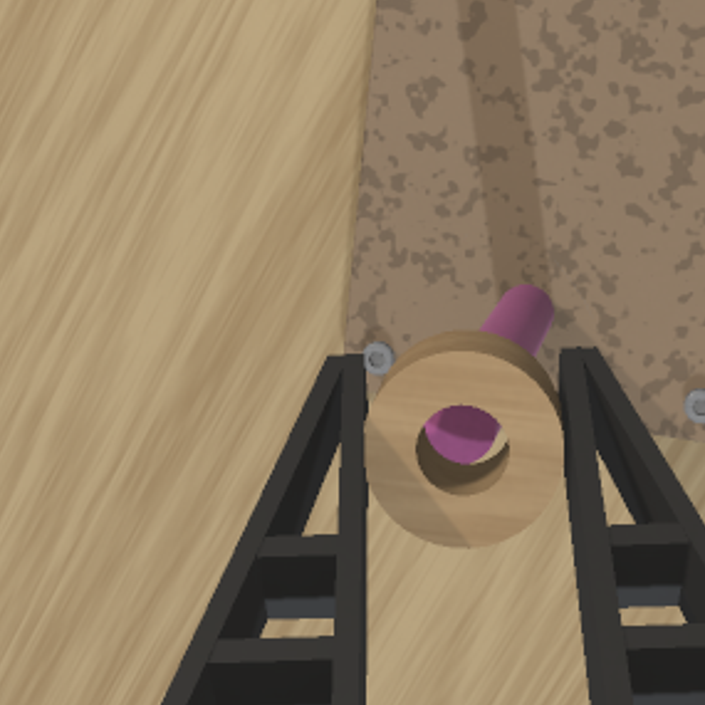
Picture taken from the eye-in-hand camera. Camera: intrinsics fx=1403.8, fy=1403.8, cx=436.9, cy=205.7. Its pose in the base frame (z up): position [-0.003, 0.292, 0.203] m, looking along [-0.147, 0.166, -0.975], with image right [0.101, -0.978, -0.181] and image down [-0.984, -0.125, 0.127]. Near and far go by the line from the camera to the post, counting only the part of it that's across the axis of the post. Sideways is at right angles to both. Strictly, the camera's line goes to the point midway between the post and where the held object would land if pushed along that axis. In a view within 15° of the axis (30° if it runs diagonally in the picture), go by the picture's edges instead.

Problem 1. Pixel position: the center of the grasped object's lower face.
(467, 421)

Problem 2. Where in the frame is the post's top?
(457, 426)

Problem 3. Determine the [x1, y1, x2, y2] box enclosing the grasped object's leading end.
[373, 329, 562, 512]

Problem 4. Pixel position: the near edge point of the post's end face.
(476, 394)

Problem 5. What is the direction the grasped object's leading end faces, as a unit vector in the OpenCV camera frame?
[0.07, -0.12, 0.99]

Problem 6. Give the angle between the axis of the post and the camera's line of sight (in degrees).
19

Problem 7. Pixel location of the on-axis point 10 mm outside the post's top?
(440, 456)

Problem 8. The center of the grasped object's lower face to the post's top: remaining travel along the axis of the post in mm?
3.5 mm

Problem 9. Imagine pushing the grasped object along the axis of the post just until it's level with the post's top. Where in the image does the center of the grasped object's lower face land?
(473, 412)

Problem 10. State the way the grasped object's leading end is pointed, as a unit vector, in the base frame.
[-0.02, 0.11, -0.99]

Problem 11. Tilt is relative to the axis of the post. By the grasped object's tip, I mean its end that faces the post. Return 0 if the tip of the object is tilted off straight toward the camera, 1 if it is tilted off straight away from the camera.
1

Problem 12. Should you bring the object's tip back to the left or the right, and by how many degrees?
The right, 5°

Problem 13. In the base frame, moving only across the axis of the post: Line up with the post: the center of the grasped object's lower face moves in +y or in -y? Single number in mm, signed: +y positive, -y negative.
1.4

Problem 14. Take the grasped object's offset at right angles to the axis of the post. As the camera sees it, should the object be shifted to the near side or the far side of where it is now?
the far side

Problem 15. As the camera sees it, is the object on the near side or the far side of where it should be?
the near side

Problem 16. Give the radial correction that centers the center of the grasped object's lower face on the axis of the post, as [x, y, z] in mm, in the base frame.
[-1.8, 1.4, 0.0]

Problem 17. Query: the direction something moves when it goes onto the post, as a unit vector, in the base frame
[0.00, 0.00, -1.00]
